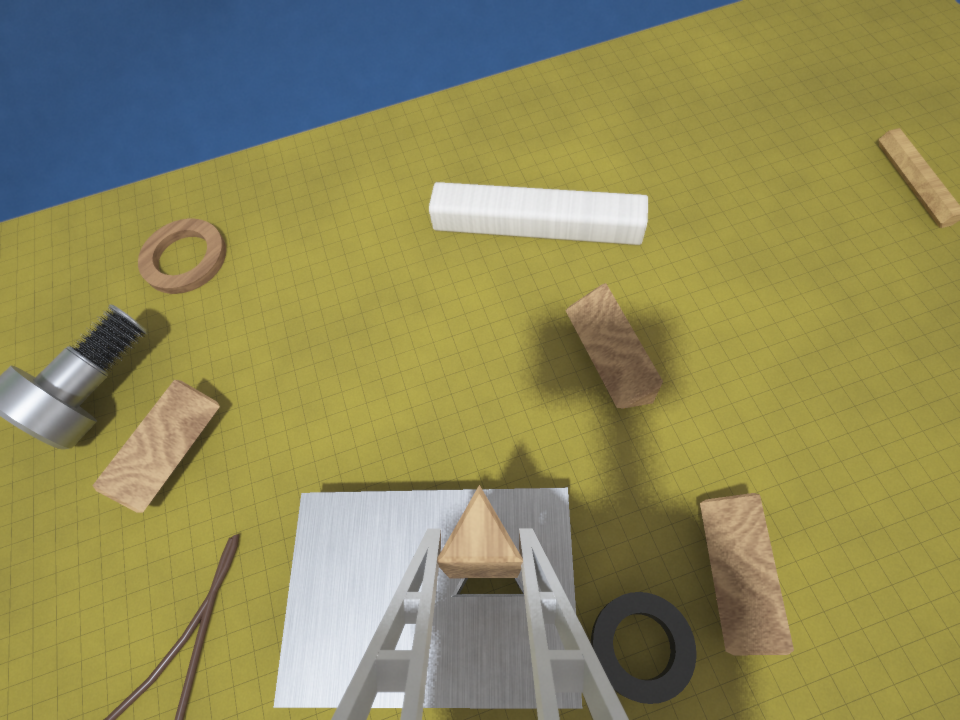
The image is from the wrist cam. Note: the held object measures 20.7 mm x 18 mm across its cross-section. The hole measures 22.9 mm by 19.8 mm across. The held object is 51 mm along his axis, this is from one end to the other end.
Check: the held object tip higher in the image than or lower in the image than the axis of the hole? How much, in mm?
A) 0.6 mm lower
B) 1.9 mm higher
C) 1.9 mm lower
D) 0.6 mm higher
B
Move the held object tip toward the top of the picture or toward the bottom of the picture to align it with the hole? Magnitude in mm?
1.9 mm down
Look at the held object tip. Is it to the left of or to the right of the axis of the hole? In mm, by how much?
0.6 mm left
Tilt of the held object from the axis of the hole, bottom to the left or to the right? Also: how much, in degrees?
3° left
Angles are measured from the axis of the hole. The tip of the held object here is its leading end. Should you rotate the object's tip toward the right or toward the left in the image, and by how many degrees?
Toward the right, 3°
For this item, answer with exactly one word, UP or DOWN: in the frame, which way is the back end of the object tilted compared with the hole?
DOWN
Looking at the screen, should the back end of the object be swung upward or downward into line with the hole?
upward
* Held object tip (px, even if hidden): [483, 557]
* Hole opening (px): [489, 573]
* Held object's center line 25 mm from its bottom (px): [481, 548]
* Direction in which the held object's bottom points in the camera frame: [0.02, 0.41, 0.91]
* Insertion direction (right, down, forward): [0.07, 0.44, 0.90]
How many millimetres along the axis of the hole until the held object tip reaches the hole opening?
Can't tell exactly from nearly end-on: roughly 2 to 25 mm. A look from the side would help.
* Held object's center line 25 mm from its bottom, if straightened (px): [476, 544]
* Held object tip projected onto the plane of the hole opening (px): [487, 567]
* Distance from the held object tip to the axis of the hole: 2.0 mm
